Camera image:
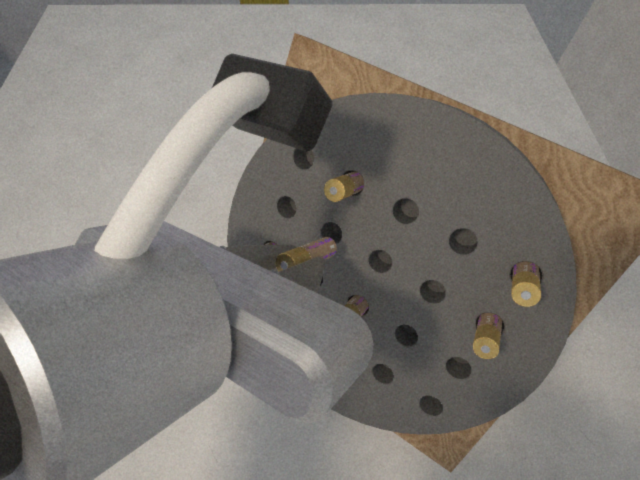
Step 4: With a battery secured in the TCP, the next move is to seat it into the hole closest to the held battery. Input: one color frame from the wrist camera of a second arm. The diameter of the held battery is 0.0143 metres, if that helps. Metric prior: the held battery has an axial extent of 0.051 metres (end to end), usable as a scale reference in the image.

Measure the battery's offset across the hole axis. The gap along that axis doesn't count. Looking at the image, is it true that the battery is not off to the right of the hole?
No
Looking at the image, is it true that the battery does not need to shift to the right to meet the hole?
Yes
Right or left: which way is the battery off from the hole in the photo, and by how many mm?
Right, 6.6 mm
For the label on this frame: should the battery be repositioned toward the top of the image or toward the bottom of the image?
Top
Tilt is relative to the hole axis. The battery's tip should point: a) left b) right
a
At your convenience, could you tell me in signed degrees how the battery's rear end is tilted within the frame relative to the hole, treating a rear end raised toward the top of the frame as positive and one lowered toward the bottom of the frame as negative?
+4°
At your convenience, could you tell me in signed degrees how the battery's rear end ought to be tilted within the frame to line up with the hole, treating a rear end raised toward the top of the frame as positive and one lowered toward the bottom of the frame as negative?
-4°
